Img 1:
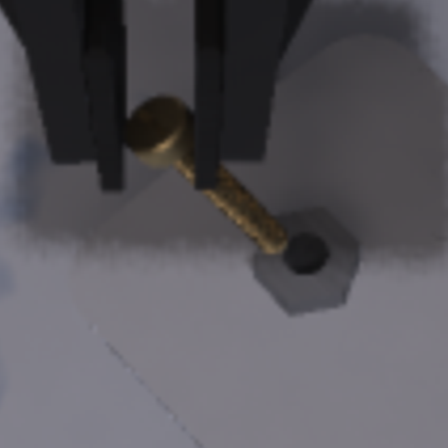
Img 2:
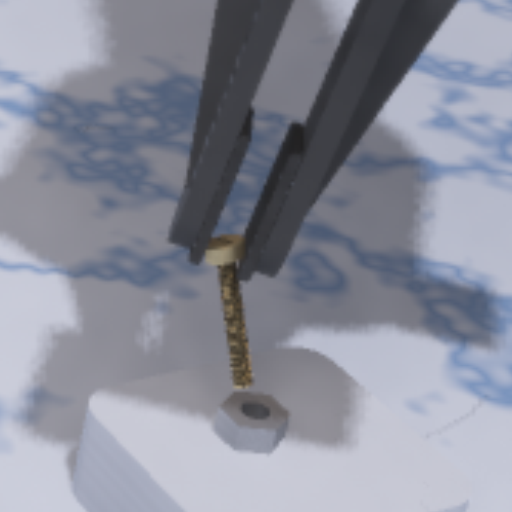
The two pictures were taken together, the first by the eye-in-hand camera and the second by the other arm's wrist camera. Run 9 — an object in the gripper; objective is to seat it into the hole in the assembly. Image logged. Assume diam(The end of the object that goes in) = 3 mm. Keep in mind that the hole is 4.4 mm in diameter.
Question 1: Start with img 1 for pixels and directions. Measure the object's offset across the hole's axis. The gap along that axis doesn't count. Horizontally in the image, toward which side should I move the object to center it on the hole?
The right.

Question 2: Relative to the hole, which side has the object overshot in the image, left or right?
Left

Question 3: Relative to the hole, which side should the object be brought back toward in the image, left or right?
Right

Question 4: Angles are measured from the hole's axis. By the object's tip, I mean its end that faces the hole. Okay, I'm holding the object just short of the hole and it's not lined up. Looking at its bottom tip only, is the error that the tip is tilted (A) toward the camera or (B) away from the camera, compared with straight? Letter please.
A

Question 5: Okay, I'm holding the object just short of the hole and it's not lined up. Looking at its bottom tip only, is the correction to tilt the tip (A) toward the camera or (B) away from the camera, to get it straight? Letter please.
B

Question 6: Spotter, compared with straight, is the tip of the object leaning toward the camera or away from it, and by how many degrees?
Toward the camera, 11°

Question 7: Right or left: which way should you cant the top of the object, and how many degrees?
Right, 19 degrees

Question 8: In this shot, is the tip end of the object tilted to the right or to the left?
It's tilted to the right.
